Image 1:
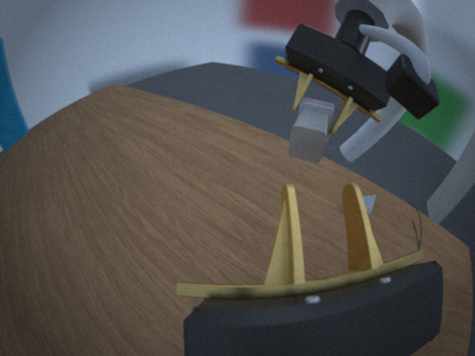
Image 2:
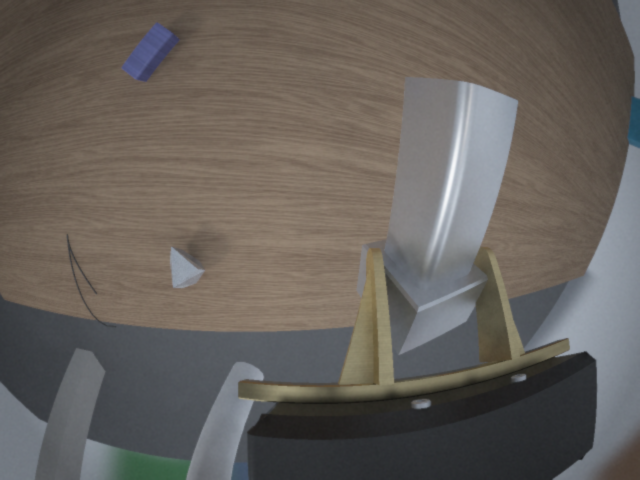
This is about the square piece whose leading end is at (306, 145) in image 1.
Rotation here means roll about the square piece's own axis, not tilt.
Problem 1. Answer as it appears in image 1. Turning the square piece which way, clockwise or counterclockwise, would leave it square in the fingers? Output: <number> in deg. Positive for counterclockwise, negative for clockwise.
-19
